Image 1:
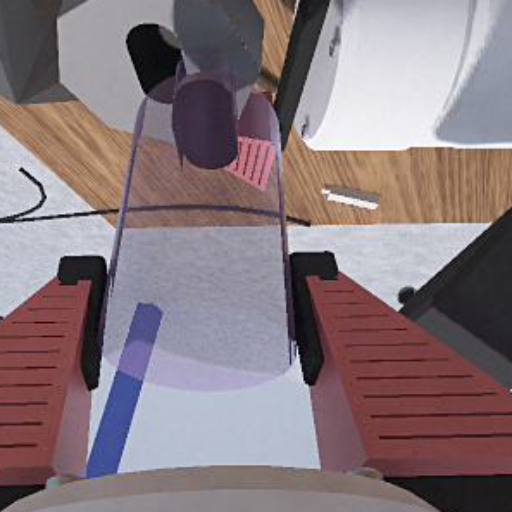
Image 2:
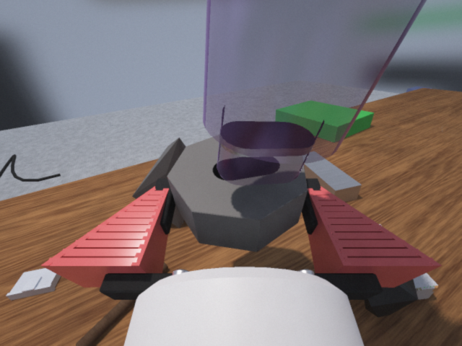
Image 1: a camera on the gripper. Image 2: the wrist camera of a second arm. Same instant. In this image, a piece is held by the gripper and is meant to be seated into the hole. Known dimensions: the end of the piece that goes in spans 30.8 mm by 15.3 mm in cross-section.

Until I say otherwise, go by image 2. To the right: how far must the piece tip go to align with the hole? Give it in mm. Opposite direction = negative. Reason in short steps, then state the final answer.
Tip at (258, 169), hole at (246, 166)
Gap along the axis ≈ 10.7 mm
Pushed straight in, it lands at (256, 190)
Its miss has a component of 11.3 px to the right
Scale that way ≈ 2.34 px/mm
Offset = 11.3 / 2.34 = 4.8 mm
So: -4.8

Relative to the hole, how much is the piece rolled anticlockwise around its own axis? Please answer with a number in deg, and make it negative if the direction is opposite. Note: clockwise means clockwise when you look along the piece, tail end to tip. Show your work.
Across its tip, its midline runs from (219, 171) to (294, 168)
Matched to the hole, that would run from (219, 172) to (293, 168)
So it's rolled about 1° clockwise
So: -1

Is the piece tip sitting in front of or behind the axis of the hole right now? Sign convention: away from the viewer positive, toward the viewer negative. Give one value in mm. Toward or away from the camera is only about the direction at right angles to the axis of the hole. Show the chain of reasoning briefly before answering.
Image 2: tip at (258, 169), hole at (246, 166)
Image 1: tip at (208, 91), hole at (159, 67)
Let g be the gap along the axis, d the offset away from image 2's camera, and s the offset to the right in image 2
s ≈ 4.8 mm
In image 2 it looks -1.2 mm out along the axis: 0.79 g + 0.61 d - 0.02 s = -1.2
In image 1 it looks 15.1 mm across the axis (right is positive): -1.0 d - 0.08 s = 15.1
Solving: g = 10.6 mm, d = -15.5 mm
So: -15.5

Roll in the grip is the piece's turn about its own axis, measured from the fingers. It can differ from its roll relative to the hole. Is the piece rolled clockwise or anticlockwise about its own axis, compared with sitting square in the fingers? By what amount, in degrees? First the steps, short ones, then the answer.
Across its tip, its midline runs from (219, 171) to (294, 168)
Square in the fingers, that would run from (218, 167) to (296, 172)
So it's rolled about 9° anticlockwise
So: anticlockwise, 9 degrees

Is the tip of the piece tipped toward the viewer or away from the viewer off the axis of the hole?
away

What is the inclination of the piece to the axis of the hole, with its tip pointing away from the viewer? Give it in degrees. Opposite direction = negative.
+3

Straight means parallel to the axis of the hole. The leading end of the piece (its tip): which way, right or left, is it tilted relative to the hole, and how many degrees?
Left, 9°

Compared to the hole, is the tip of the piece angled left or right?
Left.
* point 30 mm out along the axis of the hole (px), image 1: (143, 147)
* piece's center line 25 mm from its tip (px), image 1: (205, 154)
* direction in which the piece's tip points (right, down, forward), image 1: [0.06, -0.81, 0.58]
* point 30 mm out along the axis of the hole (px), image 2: (248, 101)
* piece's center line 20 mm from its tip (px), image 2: (272, 120)
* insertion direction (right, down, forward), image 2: [0.03, 0.77, 0.64]
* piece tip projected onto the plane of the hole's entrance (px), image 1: (212, 64)
